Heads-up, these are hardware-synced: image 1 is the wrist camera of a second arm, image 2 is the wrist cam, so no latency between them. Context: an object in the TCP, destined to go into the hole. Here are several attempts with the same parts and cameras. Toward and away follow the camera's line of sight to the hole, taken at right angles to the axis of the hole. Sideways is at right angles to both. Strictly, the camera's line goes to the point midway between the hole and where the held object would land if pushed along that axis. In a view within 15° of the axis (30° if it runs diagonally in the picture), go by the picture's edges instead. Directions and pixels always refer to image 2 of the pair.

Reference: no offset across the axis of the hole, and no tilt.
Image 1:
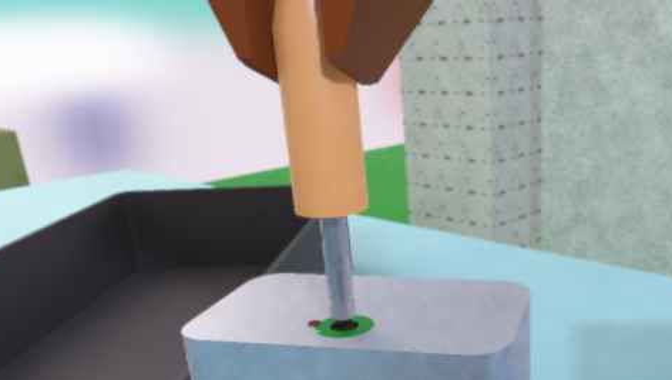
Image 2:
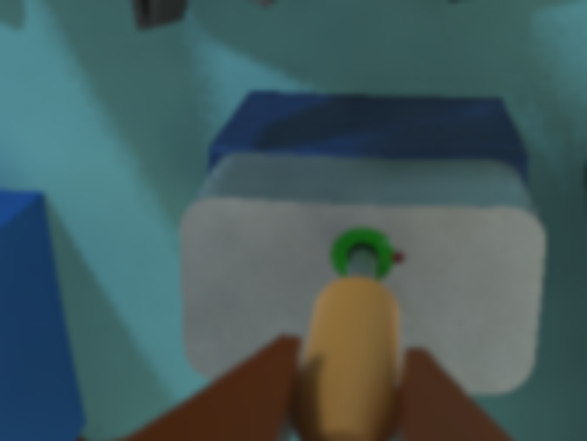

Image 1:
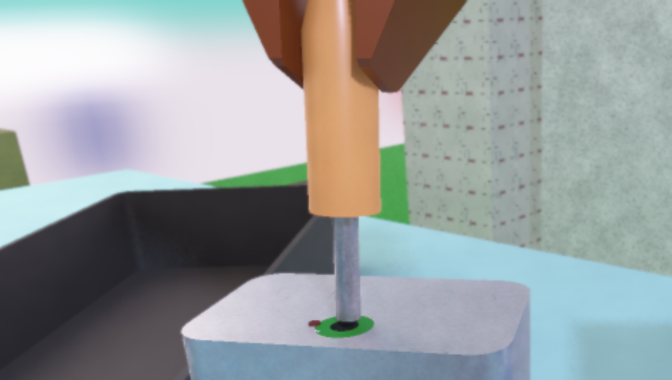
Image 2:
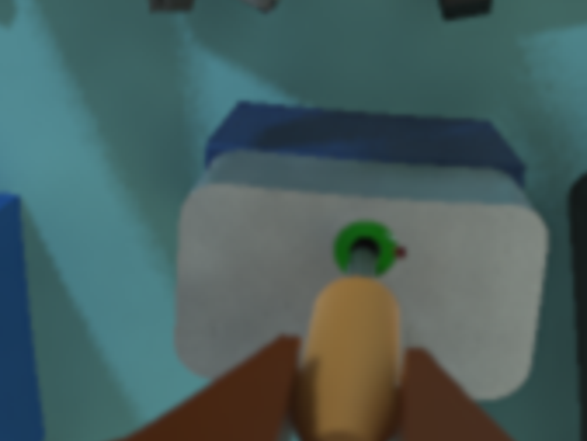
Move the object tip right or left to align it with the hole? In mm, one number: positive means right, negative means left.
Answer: 0
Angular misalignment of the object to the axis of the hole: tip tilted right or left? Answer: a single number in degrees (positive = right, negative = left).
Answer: +3
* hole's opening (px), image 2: [365, 250]

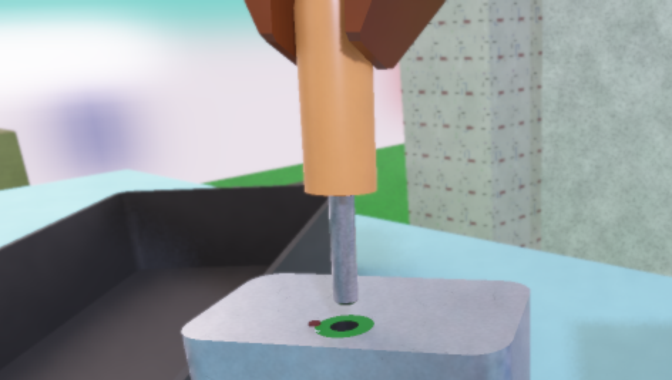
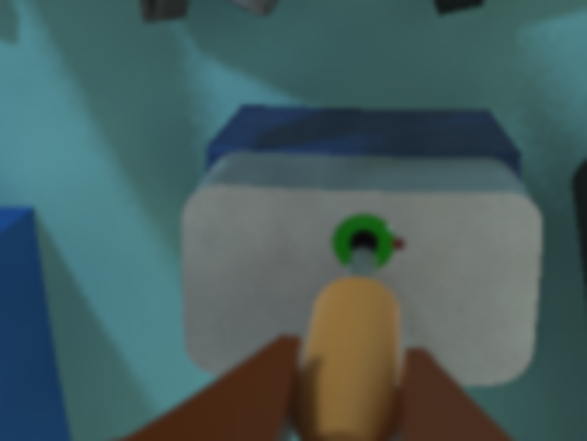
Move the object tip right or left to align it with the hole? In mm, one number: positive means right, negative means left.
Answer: 0
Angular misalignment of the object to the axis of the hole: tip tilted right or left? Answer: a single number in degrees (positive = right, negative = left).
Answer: +2
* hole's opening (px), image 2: [363, 242]

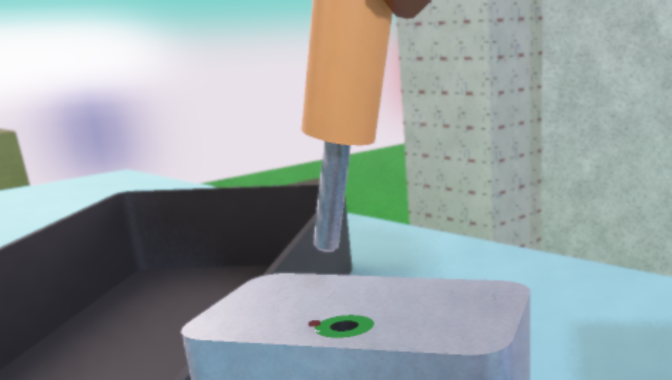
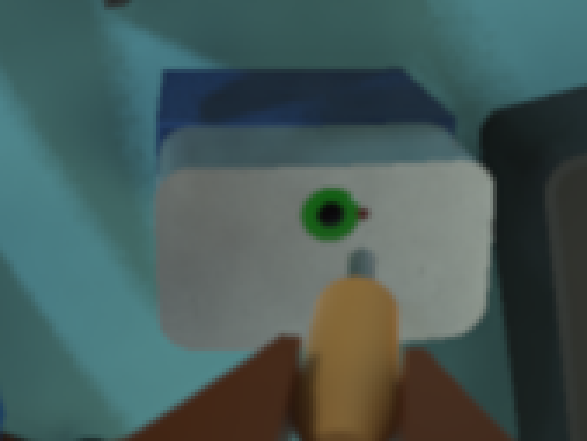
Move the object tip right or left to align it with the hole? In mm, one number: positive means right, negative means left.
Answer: -2
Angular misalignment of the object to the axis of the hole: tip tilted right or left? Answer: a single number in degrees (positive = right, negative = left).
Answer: +12
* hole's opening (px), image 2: [330, 214]

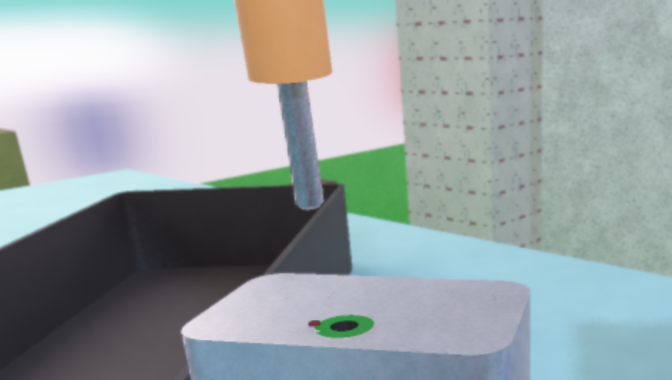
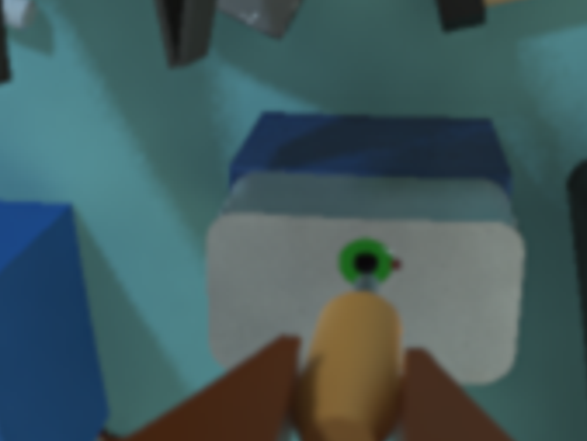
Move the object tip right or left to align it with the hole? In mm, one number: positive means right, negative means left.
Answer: -1
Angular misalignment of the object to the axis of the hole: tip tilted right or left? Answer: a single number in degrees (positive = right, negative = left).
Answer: +1
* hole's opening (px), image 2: [365, 263]

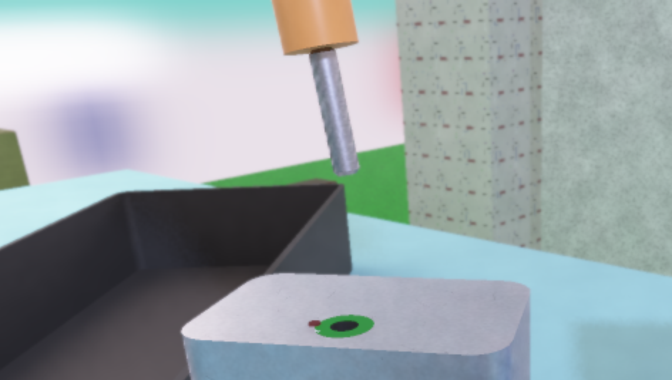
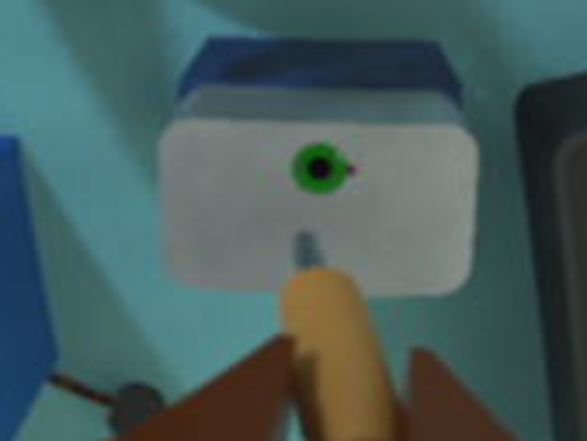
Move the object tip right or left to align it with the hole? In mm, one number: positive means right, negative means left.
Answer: +2
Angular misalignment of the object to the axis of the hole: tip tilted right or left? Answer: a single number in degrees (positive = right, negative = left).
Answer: -8
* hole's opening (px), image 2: [319, 169]
